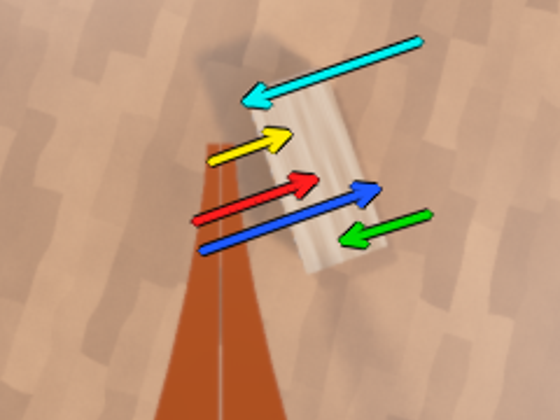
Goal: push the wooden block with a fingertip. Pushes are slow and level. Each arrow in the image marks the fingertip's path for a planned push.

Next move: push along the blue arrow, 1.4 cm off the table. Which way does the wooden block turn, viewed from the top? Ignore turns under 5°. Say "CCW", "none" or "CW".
CCW
